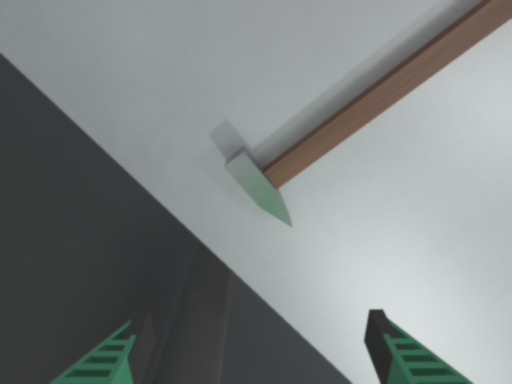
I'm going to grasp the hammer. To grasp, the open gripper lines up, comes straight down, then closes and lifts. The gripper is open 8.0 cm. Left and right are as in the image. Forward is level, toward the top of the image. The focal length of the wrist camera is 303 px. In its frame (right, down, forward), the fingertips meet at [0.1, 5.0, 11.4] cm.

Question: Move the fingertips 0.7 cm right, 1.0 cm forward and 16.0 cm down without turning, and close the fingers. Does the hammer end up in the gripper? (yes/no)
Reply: no

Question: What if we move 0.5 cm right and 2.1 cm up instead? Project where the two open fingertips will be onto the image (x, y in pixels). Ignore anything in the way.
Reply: [148, 378] and [403, 377]

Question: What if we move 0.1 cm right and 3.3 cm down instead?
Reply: [176, 270] and [344, 269]

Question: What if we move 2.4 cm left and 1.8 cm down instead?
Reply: [111, 292] and [296, 291]
